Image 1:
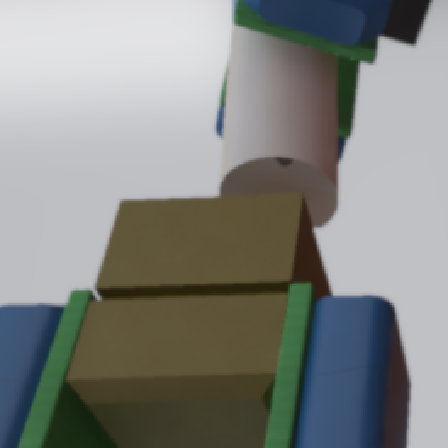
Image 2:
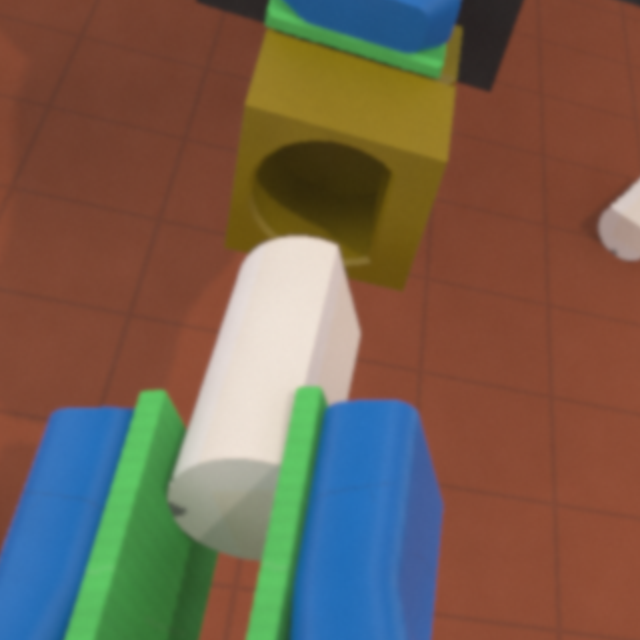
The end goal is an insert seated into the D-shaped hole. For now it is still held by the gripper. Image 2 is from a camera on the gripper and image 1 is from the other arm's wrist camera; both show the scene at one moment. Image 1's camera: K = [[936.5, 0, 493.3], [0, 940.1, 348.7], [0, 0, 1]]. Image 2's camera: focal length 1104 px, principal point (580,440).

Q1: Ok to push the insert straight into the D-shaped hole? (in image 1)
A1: Not yet. Tilt the insert's back end 6 degrees to the right, pivoting on its tip. Roll it 23 degrees clockwise, as seen from its back end. Move the insert 3.6 mm to the left and 1.6 mm further from the camera. Then push it straight in.
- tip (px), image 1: (279,199)
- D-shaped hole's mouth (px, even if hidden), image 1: (236,257)
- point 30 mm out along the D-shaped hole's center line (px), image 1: (270,82)
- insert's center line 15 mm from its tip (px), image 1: (282,110)
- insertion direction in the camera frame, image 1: [0.01, 0.82, -0.58]
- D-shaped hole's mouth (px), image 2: (331,206)
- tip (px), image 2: (310,292)
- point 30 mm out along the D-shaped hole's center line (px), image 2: (283,445)
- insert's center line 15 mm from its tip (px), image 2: (282,401)
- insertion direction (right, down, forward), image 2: [0.00, -0.81, 0.59]
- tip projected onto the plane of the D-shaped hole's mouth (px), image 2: (322,232)
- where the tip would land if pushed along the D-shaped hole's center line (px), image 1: (270,254)
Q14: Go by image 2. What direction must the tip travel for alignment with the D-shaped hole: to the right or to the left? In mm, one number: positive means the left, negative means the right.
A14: -0.3
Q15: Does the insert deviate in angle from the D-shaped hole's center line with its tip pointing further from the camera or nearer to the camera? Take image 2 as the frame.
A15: further
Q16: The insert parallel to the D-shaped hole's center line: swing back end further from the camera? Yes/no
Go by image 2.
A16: yes
